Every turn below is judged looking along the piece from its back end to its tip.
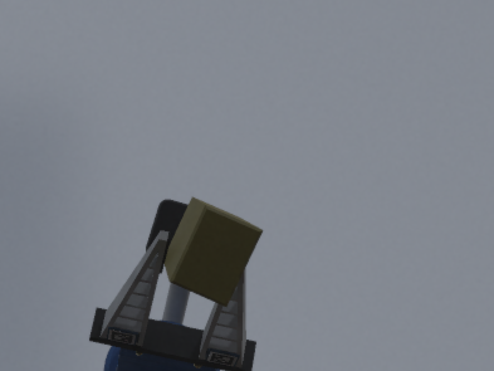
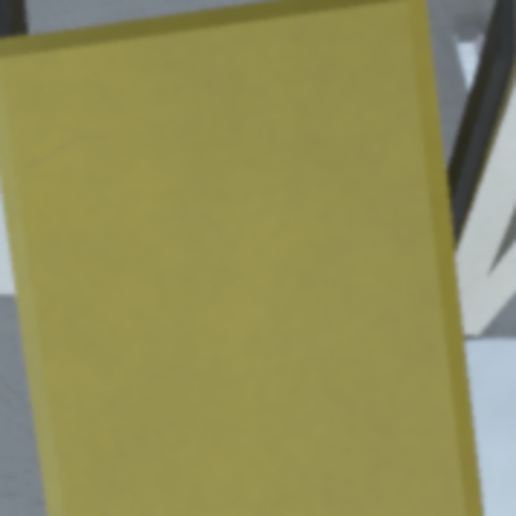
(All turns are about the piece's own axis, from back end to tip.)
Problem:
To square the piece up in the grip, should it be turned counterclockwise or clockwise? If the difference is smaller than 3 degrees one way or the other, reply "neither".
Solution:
Clockwise
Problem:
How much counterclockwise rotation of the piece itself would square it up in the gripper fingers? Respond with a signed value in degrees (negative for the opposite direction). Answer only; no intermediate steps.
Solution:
-13
